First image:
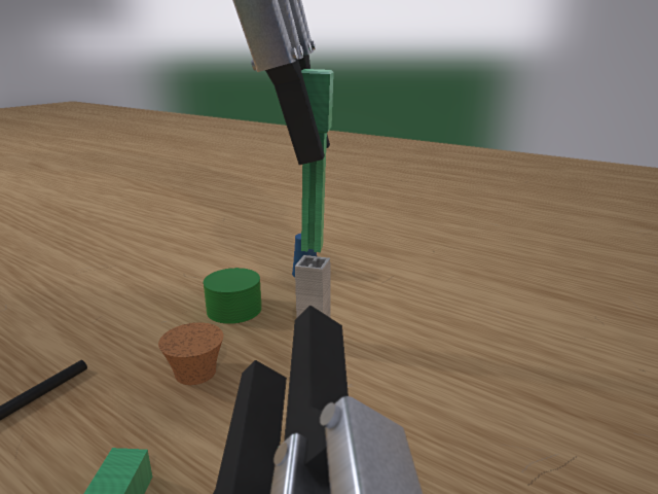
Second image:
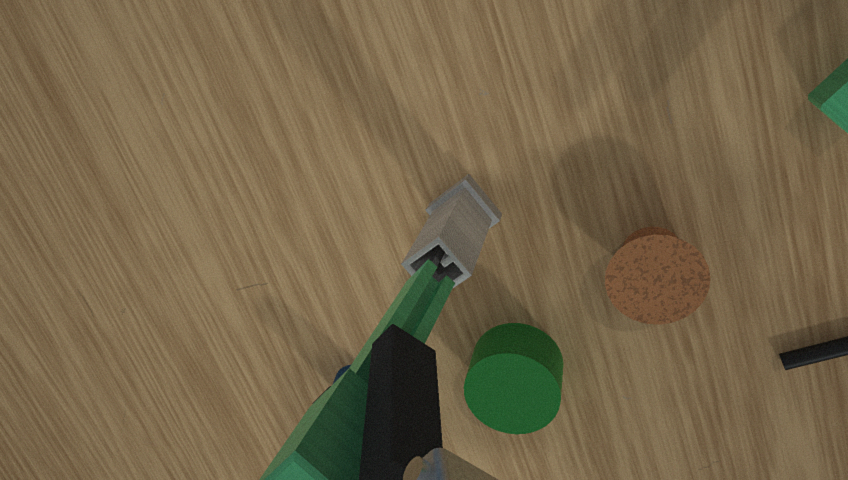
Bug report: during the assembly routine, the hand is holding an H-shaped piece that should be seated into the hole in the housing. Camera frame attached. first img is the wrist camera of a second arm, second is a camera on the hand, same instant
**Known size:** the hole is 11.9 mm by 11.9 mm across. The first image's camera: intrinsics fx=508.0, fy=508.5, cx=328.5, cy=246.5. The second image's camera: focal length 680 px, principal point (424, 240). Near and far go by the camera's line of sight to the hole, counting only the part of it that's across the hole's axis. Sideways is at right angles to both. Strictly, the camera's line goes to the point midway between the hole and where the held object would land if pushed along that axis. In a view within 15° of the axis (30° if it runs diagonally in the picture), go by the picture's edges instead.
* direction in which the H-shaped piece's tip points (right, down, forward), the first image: [-0.04, 0.92, 0.39]
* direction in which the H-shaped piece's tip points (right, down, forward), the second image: [0.25, -0.36, 0.90]
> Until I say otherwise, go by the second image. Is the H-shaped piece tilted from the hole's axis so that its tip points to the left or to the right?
right
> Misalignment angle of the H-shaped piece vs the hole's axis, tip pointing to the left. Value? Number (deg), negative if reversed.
-2
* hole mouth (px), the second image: (435, 269)
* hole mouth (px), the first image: (312, 262)
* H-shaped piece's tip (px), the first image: (312, 248)
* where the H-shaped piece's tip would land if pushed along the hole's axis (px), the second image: (436, 269)
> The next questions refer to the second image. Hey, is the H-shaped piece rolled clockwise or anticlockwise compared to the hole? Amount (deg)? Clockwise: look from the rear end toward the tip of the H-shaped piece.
anticlockwise, 9°
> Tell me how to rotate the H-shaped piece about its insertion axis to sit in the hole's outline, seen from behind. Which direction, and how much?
Clockwise, 9 degrees
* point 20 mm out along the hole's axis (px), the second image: (421, 300)
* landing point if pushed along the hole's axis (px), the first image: (312, 262)
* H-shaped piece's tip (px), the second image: (430, 282)
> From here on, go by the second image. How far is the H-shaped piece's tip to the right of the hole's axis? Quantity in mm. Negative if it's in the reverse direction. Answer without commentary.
0.2
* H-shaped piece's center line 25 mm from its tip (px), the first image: (313, 204)
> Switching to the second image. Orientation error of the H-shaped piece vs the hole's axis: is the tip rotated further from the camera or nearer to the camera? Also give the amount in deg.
further, 1°
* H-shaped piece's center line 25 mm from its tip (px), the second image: (407, 322)
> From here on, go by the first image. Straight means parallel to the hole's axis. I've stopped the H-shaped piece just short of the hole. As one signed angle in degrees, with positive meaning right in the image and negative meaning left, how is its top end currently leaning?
2°
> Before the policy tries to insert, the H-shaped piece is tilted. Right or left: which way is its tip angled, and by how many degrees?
Left, 2 degrees
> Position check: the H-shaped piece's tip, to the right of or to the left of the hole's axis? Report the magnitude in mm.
left, 0.2 mm
